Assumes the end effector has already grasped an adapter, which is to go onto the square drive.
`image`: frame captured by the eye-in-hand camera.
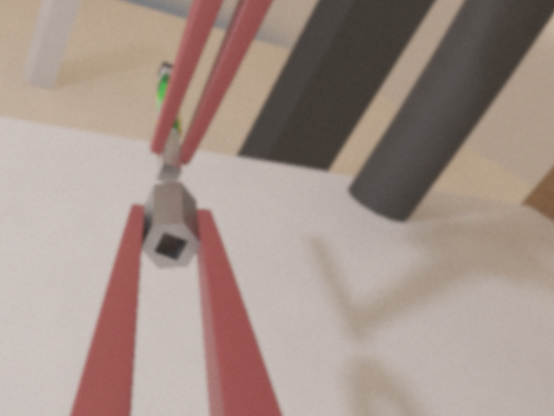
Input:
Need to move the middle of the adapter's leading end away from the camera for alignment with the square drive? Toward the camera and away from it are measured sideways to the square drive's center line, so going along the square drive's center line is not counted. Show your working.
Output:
Leading end at (169, 202), square drive at (169, 174)
Gap along the axis ≈ 13.6 mm
Pushed straight on, it lands at (169, 181)
Its miss has a component of 6.8 px away from the camera
Scale that way ≈ 2.87 px/mm
Offset = 6.8 / 2.87 = 2.4 mm
Final answer: no

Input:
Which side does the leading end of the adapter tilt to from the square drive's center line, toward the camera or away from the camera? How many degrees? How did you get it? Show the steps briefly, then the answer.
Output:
If it were straight, the adapter would be seen about 29° from end-on
It's seen about 29° from end-on
Its tail end leans 29 - 29 = 0°
Final answer: 0°

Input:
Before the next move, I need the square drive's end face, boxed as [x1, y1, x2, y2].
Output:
[155, 162, 182, 186]

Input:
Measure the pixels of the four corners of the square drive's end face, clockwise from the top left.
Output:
(163, 162), (182, 169), (174, 186), (155, 179)

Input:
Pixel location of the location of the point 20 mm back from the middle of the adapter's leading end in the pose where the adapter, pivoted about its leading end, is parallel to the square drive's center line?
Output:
(170, 239)
